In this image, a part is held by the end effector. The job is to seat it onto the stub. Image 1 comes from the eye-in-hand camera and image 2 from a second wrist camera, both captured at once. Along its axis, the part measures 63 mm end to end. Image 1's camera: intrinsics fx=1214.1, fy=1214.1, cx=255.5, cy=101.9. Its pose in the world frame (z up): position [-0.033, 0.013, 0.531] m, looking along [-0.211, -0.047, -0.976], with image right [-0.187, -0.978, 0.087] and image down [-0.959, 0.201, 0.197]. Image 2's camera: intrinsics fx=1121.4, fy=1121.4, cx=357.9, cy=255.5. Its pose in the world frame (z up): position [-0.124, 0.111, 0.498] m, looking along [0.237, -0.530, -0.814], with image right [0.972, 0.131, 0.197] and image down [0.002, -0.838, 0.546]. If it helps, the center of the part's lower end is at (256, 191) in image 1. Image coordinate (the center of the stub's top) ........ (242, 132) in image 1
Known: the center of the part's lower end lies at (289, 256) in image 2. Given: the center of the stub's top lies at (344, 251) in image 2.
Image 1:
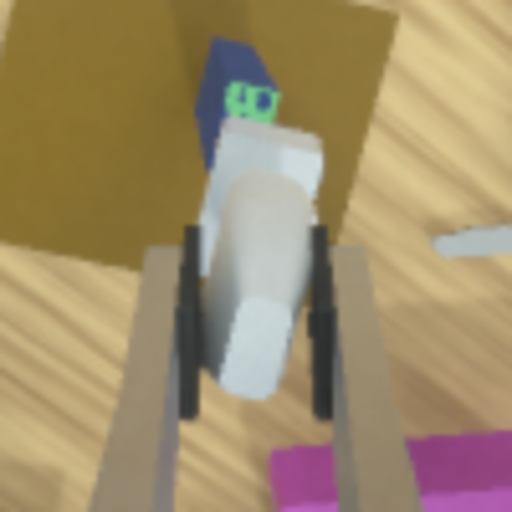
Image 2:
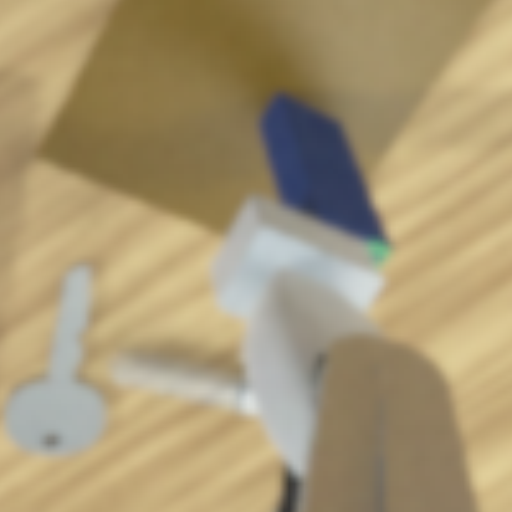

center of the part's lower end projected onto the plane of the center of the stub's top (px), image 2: (288, 252)
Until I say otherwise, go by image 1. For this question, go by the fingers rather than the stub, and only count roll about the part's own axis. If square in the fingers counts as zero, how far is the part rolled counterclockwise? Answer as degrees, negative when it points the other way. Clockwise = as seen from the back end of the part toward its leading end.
-13.7
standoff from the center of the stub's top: 1 mm
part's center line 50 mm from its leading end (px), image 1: (256, 305)
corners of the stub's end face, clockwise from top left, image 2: (319, 216), (393, 249), (367, 285), (293, 253)
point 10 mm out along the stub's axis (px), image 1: (247, 146)
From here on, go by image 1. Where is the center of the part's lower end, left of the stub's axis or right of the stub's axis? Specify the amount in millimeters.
right, 2 mm
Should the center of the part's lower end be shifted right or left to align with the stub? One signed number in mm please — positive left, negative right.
2
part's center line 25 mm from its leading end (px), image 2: (314, 332)
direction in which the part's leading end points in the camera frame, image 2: [-0.21, -0.47, 0.86]
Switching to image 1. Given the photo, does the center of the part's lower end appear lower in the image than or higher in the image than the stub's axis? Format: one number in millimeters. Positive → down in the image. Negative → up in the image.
10
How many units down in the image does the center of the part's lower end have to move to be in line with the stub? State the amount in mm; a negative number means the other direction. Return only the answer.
-10
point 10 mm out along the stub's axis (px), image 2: (355, 283)
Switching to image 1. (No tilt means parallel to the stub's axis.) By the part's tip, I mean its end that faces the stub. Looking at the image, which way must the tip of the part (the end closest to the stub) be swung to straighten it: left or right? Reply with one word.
left
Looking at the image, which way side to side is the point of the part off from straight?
Right
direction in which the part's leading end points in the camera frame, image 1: [0.00, -0.21, 0.98]
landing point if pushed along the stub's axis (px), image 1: (255, 189)
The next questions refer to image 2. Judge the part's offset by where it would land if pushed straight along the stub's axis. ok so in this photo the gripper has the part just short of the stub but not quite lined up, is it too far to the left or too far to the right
too far to the left
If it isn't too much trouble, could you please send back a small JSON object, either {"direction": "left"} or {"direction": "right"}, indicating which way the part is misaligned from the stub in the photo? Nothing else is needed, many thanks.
{"direction": "left"}
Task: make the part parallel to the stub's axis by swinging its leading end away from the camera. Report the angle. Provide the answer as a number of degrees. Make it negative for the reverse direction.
-4.7
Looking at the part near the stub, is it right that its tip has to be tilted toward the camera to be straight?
Yes
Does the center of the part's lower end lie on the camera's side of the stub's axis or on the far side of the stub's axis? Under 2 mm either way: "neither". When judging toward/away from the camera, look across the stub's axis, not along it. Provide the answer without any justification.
camera's side
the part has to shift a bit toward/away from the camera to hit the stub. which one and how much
away, 3 mm
